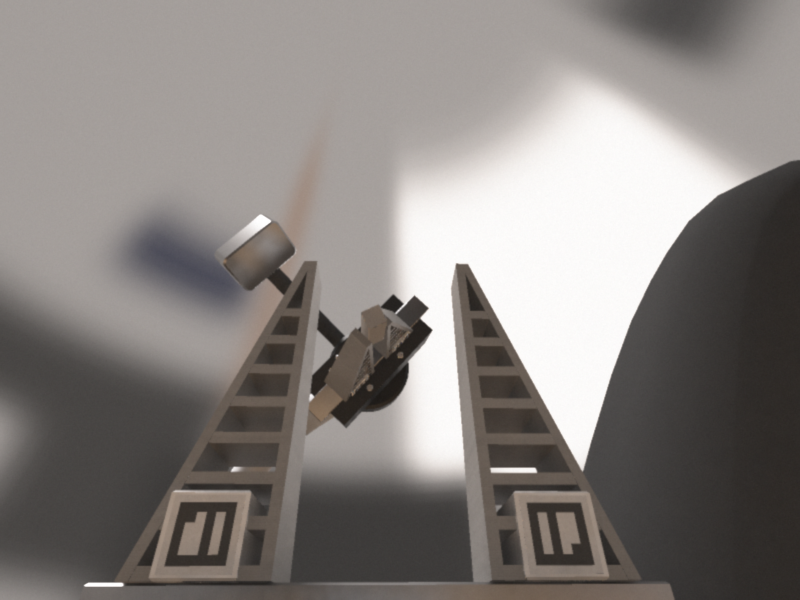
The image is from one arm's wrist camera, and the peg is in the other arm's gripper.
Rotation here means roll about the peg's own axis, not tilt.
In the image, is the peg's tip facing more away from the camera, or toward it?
Toward

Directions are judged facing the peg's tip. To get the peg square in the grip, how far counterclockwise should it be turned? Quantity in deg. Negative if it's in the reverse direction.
21

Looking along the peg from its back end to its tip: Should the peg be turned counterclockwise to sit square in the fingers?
No
